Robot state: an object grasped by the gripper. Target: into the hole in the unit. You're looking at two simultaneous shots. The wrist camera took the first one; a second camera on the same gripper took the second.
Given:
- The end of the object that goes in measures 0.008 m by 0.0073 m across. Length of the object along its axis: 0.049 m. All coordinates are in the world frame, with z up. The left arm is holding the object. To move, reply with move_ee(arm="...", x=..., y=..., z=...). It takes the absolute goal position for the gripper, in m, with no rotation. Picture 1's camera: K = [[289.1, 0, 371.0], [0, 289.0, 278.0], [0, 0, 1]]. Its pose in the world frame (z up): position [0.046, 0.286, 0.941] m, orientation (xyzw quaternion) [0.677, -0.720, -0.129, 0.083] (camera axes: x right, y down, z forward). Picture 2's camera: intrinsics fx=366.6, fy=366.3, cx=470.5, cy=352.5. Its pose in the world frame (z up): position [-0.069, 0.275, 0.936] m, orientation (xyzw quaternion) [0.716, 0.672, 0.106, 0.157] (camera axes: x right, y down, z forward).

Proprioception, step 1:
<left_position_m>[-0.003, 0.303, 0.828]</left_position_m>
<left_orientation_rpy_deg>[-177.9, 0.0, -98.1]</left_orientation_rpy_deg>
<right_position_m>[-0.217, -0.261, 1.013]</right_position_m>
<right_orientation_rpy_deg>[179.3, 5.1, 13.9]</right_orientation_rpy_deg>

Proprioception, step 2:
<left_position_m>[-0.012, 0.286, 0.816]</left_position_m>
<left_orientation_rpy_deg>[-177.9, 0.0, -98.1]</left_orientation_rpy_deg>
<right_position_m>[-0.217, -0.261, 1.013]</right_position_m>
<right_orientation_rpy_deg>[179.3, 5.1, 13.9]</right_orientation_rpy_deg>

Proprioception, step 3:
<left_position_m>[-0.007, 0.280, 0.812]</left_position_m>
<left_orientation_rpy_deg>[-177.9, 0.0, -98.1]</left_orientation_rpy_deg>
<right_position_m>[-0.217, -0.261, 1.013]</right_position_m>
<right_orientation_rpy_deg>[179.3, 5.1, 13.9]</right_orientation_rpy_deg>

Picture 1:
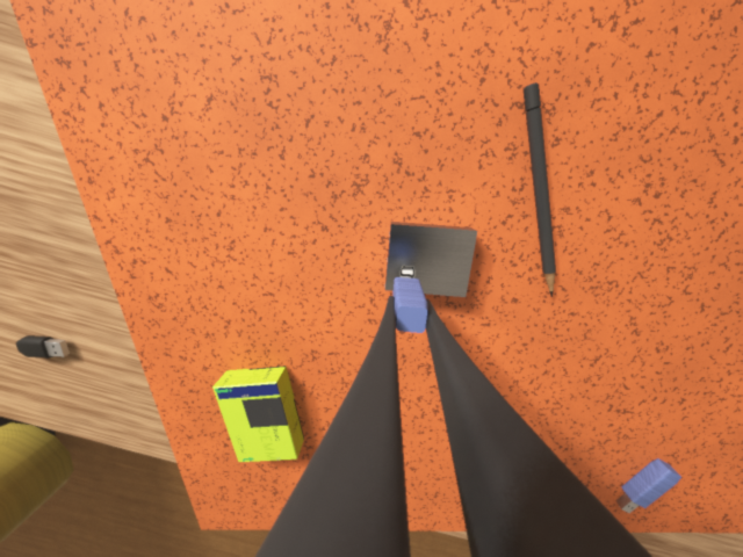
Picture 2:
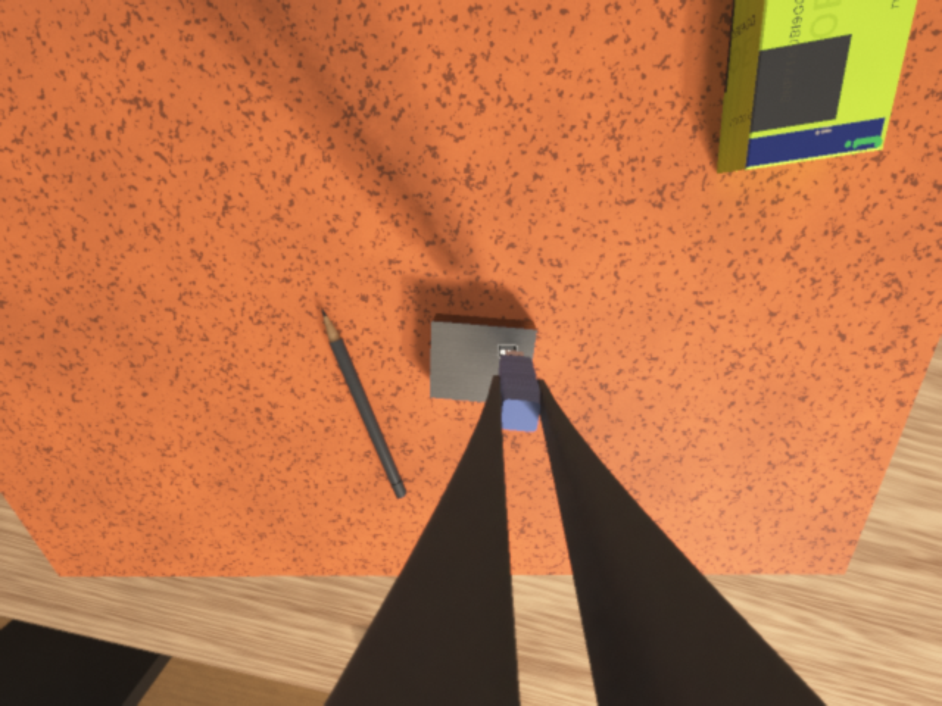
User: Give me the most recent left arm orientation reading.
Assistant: [-177.9, 0.0, -98.1]
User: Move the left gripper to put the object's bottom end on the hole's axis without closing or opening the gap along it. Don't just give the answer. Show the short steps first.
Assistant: Now at [-0.007, 0.280, 0.812]
Move by [0.002, -0.002, 0.000]
x: -0.007 + 0.002 = -0.005
y: 0.280 - 0.002 = 0.278
z: 0.812 + 0.000 = 0.812
Final answer: move_ee(arm="left", x=-0.005, y=0.278, z=0.812)
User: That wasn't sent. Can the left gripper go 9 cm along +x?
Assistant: move_ee(arm="left", x=0.083, y=0.280, z=0.812)
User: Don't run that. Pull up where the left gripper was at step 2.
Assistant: [-0.012, 0.286, 0.816]
